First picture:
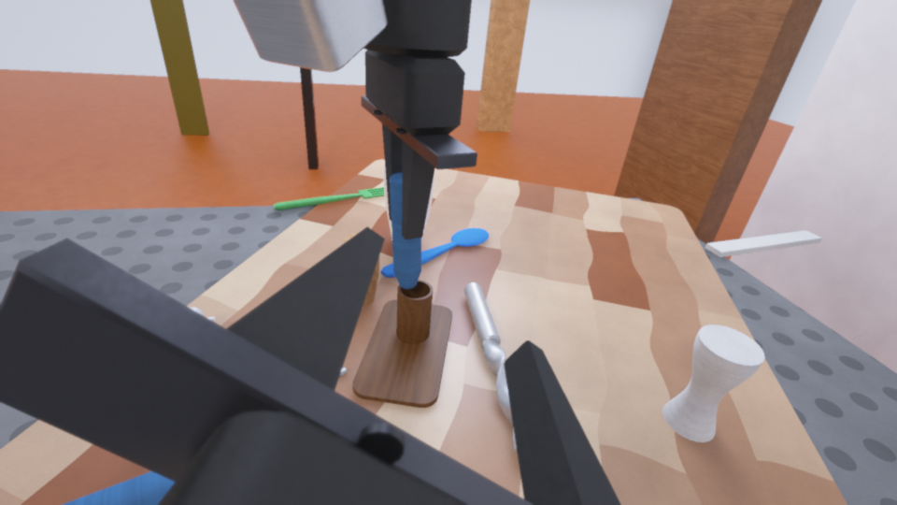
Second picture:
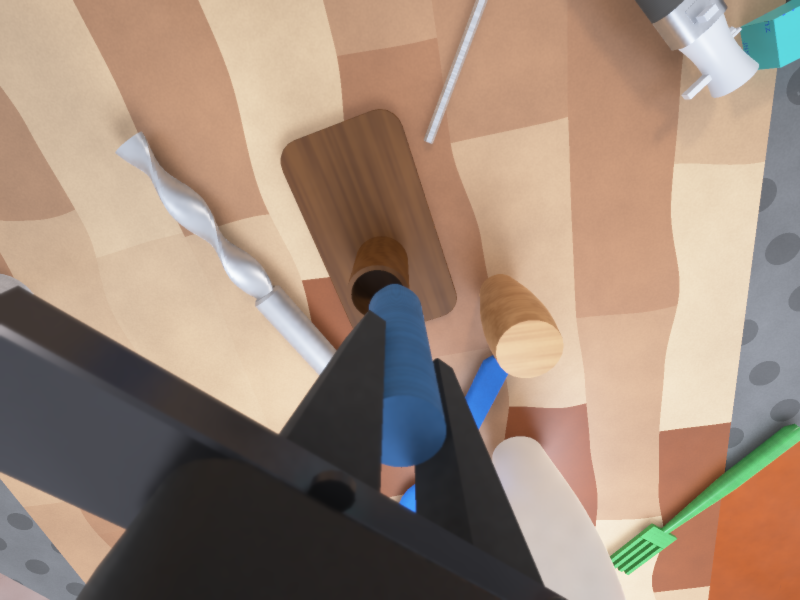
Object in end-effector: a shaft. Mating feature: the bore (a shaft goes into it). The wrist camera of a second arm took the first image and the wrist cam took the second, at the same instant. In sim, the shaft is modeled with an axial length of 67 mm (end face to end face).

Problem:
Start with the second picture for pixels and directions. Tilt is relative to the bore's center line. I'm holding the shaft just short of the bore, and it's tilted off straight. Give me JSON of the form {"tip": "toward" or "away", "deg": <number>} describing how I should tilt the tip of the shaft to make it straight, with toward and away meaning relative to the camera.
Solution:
{"tip": "toward", "deg": 3}

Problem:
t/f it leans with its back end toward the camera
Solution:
true

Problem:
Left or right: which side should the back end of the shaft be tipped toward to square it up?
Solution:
Left

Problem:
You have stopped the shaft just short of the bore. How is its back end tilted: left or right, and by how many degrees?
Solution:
Right, 2°

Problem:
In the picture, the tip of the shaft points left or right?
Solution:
left

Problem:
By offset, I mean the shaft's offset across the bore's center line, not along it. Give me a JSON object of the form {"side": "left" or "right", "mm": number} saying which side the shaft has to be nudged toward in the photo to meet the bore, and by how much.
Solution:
{"side": "left", "mm": 5.5}

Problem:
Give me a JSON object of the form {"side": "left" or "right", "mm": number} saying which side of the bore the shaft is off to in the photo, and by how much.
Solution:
{"side": "right", "mm": 5.5}

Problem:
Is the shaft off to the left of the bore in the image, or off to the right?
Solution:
It's off to the right.
